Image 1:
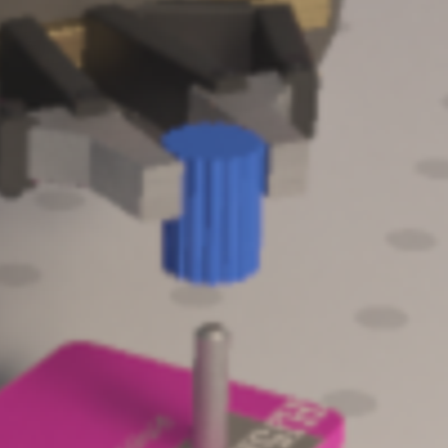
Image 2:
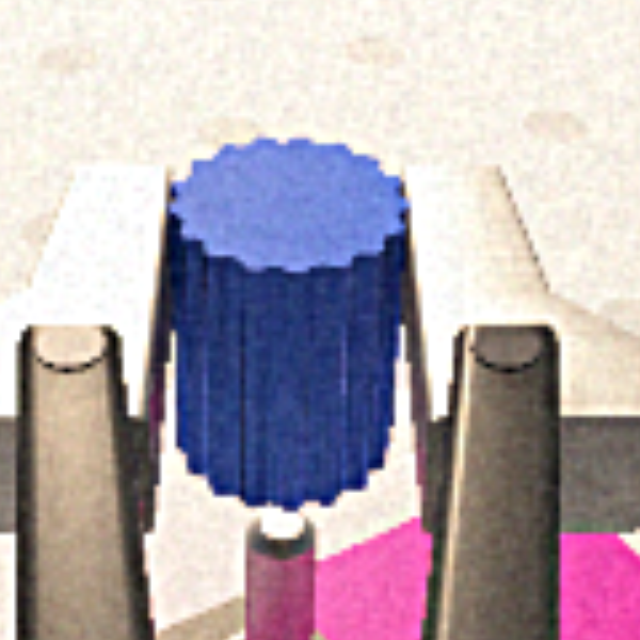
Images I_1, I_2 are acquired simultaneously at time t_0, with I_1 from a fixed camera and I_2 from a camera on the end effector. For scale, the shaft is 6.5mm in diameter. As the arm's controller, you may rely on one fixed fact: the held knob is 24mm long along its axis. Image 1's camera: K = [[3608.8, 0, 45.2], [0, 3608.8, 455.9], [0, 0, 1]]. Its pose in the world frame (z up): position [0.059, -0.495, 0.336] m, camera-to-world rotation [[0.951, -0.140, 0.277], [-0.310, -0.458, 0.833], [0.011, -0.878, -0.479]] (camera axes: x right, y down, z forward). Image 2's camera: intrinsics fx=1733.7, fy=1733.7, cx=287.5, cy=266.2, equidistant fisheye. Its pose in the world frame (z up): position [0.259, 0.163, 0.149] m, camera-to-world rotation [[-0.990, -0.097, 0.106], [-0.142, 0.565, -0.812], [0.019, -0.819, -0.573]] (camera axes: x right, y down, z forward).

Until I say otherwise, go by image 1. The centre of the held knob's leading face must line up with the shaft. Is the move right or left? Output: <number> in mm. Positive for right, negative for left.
0.8
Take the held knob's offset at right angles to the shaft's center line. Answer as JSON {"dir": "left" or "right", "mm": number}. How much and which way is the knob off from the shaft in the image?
{"dir": "left", "mm": 0.8}
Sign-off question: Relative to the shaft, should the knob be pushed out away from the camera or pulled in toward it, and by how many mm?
In toward the camera, 1.5 mm
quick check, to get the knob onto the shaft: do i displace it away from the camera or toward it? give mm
toward the camera, 1.5 mm
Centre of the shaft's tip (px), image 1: x=212, y=326
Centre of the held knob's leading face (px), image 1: x=210, y=265
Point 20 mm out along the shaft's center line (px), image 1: x=216, y=226
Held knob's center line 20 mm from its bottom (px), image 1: x=212, y=162
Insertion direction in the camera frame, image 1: [-0.01, 0.88, 0.48]
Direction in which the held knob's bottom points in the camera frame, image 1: [0.01, 0.89, 0.45]
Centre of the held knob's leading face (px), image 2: x=283, y=436
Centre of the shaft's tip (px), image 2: x=281, y=523
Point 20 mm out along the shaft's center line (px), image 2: x=285, y=344
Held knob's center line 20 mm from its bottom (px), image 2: x=288, y=242
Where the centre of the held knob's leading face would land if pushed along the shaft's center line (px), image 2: x=281, y=536
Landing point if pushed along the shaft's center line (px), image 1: x=208, y=323
